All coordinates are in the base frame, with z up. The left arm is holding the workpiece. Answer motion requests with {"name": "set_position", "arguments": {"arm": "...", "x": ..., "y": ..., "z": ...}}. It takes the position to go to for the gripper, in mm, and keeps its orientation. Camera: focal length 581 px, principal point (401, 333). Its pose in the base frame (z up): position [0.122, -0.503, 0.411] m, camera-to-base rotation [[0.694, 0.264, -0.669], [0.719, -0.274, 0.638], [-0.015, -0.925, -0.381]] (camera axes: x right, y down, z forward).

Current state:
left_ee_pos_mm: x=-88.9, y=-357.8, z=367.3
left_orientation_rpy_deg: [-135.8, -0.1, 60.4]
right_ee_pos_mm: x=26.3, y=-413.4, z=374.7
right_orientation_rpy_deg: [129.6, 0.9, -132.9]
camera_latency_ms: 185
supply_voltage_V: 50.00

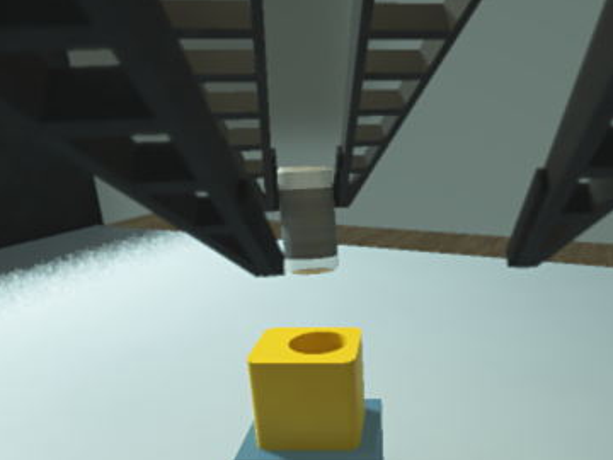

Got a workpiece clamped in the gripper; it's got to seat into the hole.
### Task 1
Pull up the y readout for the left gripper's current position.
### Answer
-357.8 mm
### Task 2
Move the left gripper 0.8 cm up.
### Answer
{"name": "set_position", "arguments": {"arm": "left", "x": -88.9, "y": -357.8, "z": 375.3}}
